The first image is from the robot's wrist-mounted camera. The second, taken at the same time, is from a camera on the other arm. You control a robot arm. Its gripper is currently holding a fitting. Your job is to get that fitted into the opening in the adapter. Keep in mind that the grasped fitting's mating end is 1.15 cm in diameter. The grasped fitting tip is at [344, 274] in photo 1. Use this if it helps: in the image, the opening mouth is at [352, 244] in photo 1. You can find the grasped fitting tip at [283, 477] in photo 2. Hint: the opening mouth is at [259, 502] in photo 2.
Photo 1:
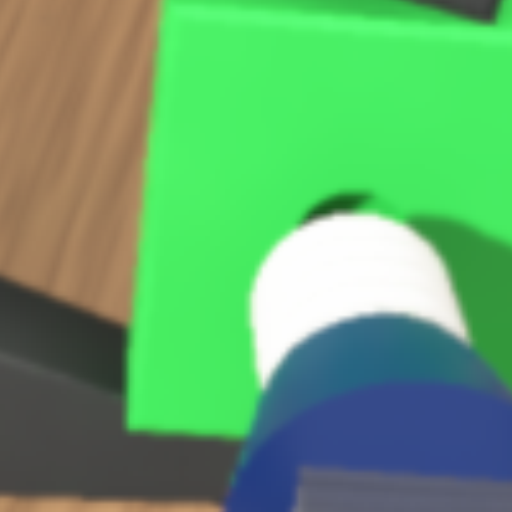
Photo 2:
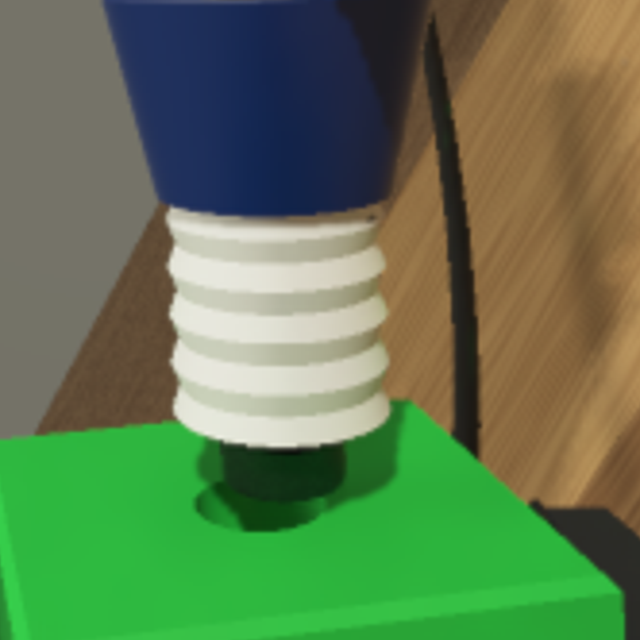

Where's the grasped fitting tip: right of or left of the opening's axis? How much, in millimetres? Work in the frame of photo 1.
1.5 mm left
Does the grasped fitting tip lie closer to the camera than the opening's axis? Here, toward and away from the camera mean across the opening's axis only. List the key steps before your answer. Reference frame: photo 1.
Photo 1: leading end at [344, 274], opening at [352, 244]
Photo 2: leading end at [283, 477], opening at [259, 502]
Let g be the gap along the axis, d the offset away from photo 1's camera, and s the offset to the right in photo 1
s ≈ -1.5 mm
In photo 1 it looks 2.8 mm out along the axis: 0.47 g + 0.88 d + 0.01 s = 2.8
In photo 2 it looks 2.2 mm out along the axis: 0.92 g + 0.22 d + 0.33 s = 2.2
Solving: g = 2.5 mm, d = 1.9 mm
=> no
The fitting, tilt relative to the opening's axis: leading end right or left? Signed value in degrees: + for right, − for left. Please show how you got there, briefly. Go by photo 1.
Leading end at [344, 274]
30 mm back along its center line: [382, 440]
If it were straight, that would be at [382, 440]
The difference has a component of 0.0 px left
At about 11.47 px/mm, that's 0.0 / 11.47 = 0.0 mm
Its rear end leans asin(0.0 / 30) = 0° that way
=> 0
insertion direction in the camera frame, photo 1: [-0.01, -0.27, 0.96]
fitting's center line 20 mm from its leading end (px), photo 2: [276, 263]
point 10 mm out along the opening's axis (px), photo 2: [255, 396]
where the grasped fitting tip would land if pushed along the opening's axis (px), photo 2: [284, 503]
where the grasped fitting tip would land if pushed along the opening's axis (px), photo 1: [342, 262]
